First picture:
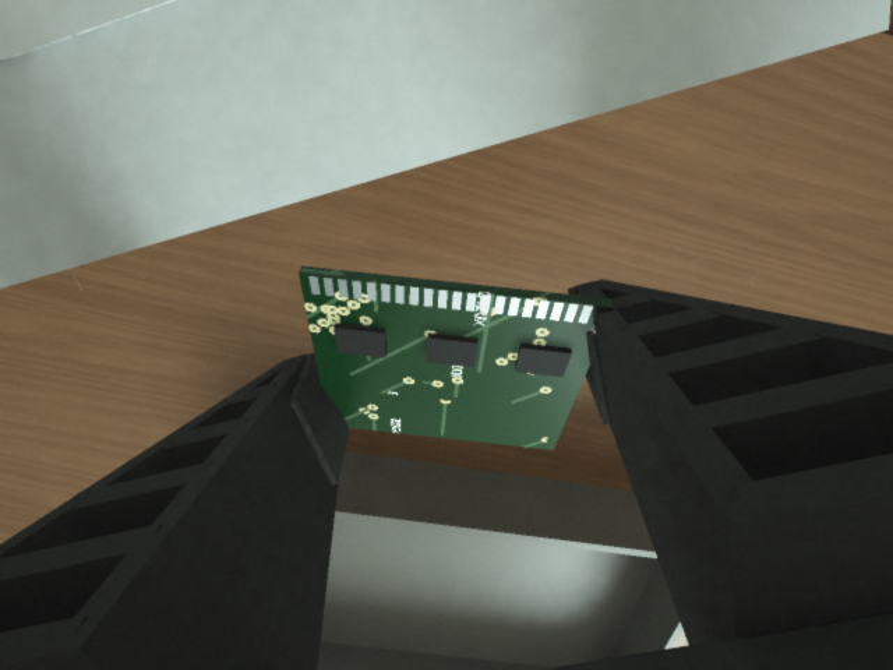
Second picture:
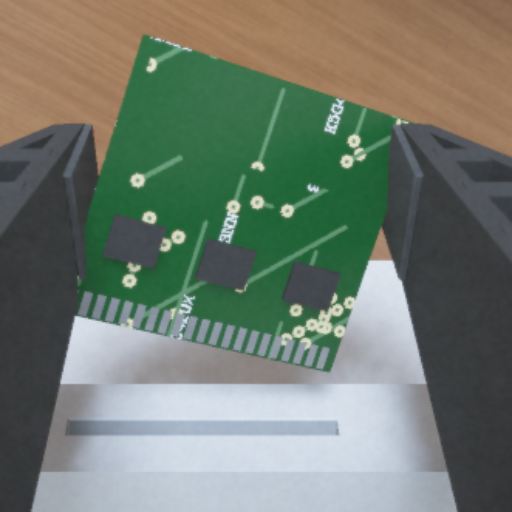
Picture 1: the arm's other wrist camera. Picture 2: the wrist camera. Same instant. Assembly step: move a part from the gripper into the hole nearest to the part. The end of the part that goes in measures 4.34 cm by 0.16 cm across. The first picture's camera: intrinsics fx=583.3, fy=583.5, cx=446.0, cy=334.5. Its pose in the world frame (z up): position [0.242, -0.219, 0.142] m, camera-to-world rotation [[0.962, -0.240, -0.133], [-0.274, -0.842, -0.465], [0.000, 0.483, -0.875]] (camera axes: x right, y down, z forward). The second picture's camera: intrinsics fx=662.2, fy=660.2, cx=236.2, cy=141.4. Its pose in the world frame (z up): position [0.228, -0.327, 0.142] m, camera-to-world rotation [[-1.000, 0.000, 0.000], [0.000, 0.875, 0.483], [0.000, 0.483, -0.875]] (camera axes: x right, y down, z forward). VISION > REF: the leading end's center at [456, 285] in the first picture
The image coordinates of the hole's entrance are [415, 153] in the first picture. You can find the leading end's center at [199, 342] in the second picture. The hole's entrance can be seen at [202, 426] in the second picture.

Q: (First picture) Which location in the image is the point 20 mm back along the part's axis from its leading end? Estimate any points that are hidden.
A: [447, 369]
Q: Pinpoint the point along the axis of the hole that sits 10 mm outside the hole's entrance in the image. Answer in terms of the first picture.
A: [438, 229]
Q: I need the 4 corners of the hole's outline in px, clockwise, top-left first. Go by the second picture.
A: [68, 419], [337, 419], [339, 434], [64, 434]
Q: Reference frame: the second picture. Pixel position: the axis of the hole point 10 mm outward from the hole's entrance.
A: [200, 384]
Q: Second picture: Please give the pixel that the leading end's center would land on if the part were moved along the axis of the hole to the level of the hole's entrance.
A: [202, 423]
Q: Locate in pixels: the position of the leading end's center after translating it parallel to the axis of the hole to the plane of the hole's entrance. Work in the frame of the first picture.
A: [416, 151]
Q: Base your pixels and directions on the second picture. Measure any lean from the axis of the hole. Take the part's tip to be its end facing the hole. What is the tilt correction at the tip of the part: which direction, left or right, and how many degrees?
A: Right, 20°
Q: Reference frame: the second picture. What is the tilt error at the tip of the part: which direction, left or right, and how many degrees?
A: Left, 20°
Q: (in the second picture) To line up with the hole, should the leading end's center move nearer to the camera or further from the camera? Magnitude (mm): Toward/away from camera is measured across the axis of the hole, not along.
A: 1 mm nearer
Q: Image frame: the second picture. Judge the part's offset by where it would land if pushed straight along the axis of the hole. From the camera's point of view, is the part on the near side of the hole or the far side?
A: The far side.
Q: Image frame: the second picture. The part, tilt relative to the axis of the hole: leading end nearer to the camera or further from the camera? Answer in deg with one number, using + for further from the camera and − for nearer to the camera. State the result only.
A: -22
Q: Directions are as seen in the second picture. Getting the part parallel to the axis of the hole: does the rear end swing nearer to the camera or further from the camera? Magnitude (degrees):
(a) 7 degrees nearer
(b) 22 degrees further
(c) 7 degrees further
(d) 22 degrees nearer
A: d
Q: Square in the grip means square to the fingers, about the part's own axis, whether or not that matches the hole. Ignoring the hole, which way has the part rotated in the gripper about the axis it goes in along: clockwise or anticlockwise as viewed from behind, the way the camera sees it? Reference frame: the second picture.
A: anticlockwise
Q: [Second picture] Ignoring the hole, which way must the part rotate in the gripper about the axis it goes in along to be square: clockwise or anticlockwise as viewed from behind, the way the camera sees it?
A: clockwise
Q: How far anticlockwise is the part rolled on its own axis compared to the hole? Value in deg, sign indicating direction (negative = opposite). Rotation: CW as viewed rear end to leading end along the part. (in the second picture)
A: 8
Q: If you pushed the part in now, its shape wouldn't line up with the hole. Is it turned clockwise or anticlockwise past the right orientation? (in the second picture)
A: It's turned anticlockwise past it.
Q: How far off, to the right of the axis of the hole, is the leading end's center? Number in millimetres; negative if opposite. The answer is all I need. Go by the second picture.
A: 0
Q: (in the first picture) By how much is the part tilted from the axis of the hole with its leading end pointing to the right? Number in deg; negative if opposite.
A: 15
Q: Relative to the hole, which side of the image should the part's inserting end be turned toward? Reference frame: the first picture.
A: Left
